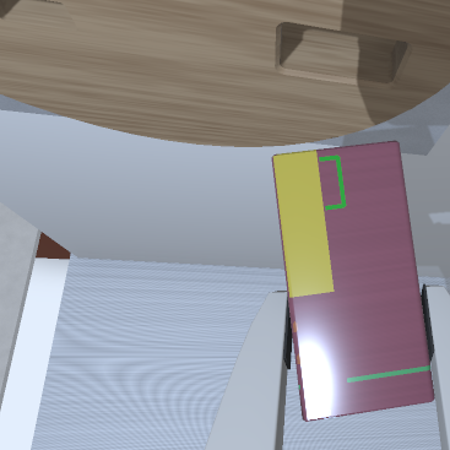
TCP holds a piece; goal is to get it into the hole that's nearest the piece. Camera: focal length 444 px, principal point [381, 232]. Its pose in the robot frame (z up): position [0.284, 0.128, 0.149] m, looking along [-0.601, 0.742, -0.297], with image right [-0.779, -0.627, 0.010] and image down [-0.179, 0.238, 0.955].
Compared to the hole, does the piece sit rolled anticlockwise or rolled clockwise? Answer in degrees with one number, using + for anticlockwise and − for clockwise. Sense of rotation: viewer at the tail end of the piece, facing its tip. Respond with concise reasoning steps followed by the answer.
Across its tip, its midline runs from [278, 162] to [394, 148]
Matched to the hole, that would run from [277, 159] to [392, 151]
So it's rolled about 11° anticlockwise
Final answer: 11
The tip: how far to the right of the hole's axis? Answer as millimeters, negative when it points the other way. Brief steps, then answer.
Tip at [336, 155], hole at [342, 59]
Gap along the axis ≈ 28.4 mm
Pushed straight in, it lands at [338, 71]
Its miss has a component of 2.9 px to the left
Scale that way ≈ 3.36 px/mm
Offset = 2.9 / 3.36 = 0.9 mm
Final answer: -0.9
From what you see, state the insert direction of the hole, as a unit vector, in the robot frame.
[0.00, 0.00, -1.00]
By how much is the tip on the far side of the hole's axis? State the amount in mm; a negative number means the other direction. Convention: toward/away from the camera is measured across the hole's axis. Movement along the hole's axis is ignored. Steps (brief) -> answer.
Tip at [336, 155], hole at [342, 59]
Gap along the axis ≈ 28.4 mm
Pushed straight in, it lands at [338, 71]
Its miss has a component of 12.4 px further from the camera
Scale that way ≈ 2.18 px/mm
Offset = 12.4 / 2.18 = 5.7 mm
Final answer: 5.7
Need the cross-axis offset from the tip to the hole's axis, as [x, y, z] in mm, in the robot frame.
[2.4, -5.2, 0.0]
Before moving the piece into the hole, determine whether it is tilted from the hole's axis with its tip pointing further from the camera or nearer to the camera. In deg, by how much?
nearer, 12°
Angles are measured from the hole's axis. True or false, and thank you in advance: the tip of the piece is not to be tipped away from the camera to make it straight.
False
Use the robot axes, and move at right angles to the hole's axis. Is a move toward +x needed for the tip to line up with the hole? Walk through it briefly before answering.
Move to the right ≈ 0.9 mm, along [-0.84, -0.54, 0.00]
Move further from the camera ≈ -5.7 mm, along [-0.54, 0.84, 0.00]
x: 0.9 × -0.84 + -5.7 × -0.54 = 2.3 mm
Final answer: yes
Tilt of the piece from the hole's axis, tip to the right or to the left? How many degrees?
left, 8°
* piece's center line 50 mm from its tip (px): [359, 331]
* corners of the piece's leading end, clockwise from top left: [272, 154], [397, 140], [392, 156], [283, 169]
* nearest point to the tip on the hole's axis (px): [340, 146]
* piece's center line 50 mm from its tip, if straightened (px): [333, 334]
